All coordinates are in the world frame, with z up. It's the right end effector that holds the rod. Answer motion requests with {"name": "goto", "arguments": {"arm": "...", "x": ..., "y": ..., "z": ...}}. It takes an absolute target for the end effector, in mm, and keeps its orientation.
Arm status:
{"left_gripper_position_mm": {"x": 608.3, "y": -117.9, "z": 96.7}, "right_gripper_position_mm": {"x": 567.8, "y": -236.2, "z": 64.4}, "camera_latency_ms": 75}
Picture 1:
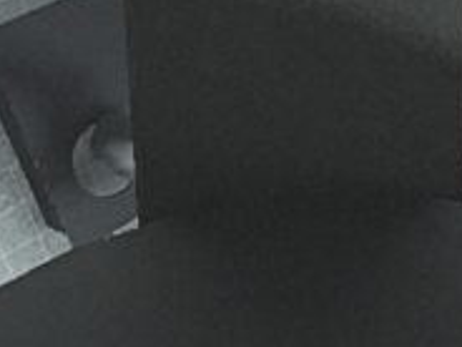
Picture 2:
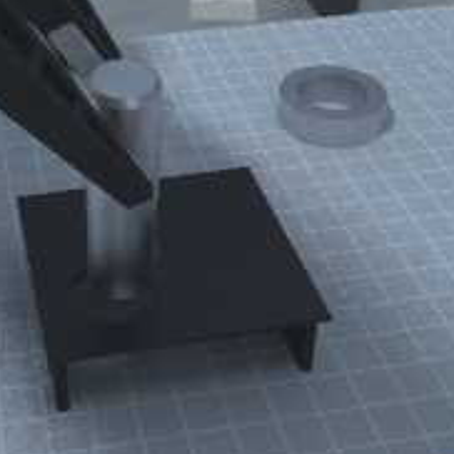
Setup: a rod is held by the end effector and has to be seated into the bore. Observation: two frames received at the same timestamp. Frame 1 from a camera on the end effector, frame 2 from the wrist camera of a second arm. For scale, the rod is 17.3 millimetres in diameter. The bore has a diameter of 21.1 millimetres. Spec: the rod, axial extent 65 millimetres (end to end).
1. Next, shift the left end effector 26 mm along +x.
{"name": "goto", "arguments": {"arm": "left", "x": 634.3, "y": -117.9, "z": 96.7}}
